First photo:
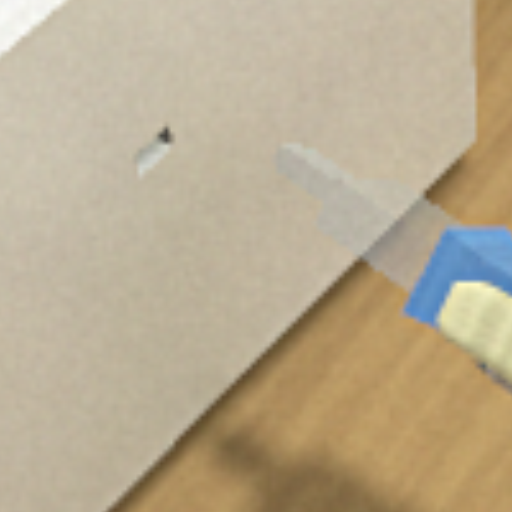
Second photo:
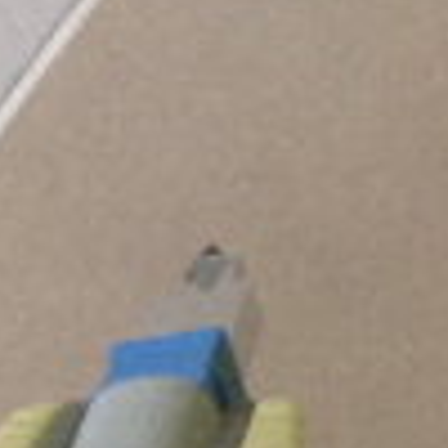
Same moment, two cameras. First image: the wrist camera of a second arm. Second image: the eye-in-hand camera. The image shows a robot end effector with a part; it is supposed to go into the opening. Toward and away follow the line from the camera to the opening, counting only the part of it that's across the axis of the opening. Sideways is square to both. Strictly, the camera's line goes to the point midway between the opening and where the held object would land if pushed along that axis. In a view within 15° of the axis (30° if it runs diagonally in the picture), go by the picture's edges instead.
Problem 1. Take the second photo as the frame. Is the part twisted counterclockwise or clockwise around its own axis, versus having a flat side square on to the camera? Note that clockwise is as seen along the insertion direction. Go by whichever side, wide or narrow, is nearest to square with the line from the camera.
counterclockwise

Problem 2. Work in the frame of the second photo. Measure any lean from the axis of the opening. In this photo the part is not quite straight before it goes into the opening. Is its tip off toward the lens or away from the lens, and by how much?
Toward the lens, 6.0°

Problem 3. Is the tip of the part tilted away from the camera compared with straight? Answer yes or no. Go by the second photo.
no

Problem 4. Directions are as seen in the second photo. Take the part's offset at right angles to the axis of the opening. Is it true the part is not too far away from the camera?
Yes

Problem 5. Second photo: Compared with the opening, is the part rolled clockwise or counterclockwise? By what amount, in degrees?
Unclear from this view: somewhere between 57.0° clockwise and 29.0° clockwise. A closer look or another angle would help.
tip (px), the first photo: (283, 151)
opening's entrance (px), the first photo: (154, 151)
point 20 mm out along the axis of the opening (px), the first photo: (308, 235)
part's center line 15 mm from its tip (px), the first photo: (393, 227)
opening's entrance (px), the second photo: (209, 269)
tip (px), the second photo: (224, 260)
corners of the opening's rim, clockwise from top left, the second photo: (210, 243), (234, 260), (207, 294), (183, 277)
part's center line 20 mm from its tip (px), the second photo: (186, 359)
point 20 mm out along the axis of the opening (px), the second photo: (175, 346)
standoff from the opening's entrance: 11 mm
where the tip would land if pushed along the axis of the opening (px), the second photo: (240, 220)
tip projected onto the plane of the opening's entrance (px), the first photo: (197, 106)

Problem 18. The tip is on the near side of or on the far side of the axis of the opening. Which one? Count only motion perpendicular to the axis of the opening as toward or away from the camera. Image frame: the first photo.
far side

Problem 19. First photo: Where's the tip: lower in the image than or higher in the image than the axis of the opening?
higher

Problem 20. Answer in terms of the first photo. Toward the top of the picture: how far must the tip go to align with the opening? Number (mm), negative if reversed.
-6
